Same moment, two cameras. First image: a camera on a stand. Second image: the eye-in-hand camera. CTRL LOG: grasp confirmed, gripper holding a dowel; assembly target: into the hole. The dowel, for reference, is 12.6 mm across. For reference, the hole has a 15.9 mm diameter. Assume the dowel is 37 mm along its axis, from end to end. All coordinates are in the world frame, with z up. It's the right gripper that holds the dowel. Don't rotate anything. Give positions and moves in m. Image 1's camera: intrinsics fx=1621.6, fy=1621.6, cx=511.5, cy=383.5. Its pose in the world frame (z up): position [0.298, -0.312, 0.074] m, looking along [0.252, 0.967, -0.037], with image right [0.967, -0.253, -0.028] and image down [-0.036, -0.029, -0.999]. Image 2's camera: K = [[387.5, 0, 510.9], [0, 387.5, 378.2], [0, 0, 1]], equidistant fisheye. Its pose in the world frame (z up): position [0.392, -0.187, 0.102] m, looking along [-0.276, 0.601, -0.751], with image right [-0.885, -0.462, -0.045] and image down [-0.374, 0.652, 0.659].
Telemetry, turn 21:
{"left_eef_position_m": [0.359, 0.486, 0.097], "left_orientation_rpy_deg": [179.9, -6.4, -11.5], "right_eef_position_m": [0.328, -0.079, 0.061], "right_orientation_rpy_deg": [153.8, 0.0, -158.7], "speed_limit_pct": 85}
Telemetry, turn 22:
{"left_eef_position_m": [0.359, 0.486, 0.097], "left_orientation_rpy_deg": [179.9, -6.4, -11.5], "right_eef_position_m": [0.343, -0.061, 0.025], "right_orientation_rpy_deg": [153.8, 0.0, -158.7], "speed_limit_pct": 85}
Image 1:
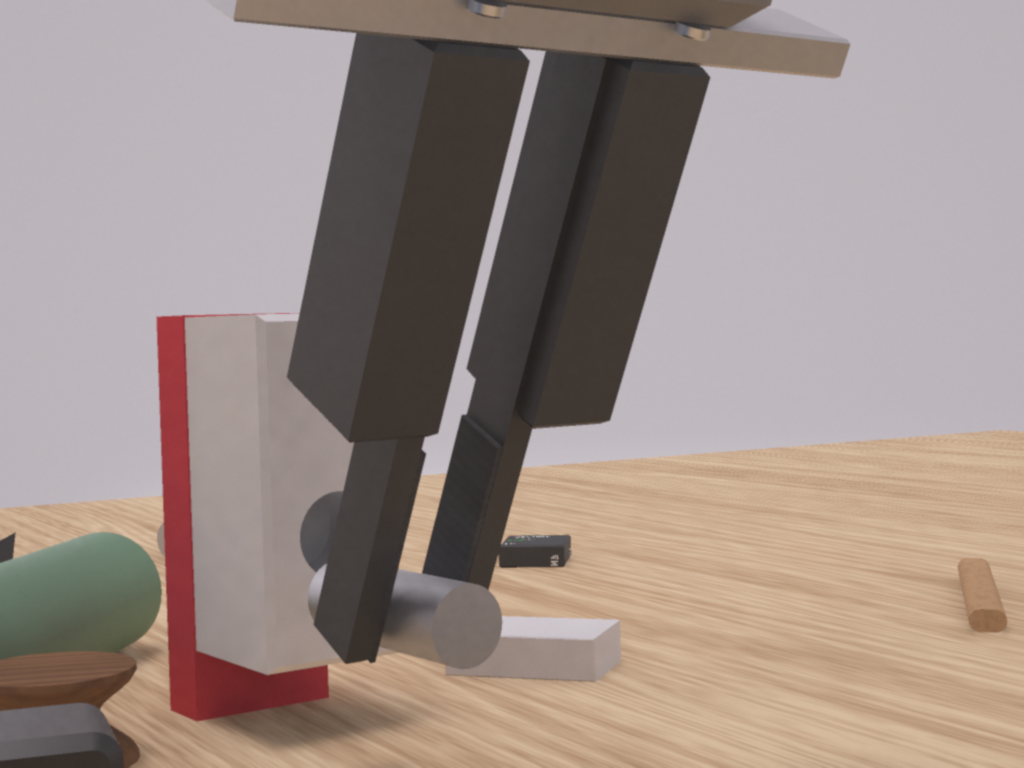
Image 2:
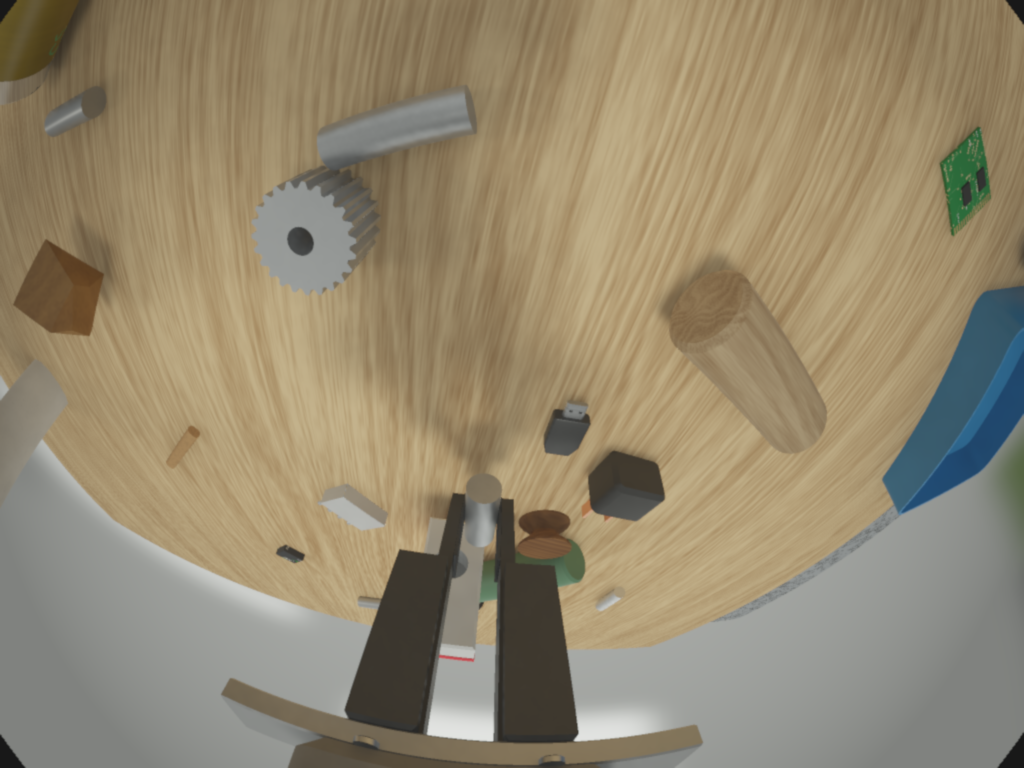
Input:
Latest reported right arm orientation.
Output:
[153.8, 0.0, -158.7]
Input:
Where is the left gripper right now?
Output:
[0.359, 0.486, 0.097]
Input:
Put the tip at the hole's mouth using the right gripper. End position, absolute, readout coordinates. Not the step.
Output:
[0.346, -0.038, 0.032]
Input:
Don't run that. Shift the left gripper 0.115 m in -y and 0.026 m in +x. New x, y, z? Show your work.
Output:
Now at [0.359, 0.486, 0.097]
Move by [0.026, -0.115, 0.000]
x: 0.359 + 0.026 = 0.385
y: 0.486 - 0.115 = 0.371
z: 0.097 + 0.000 = 0.097
So: [0.385, 0.371, 0.097]
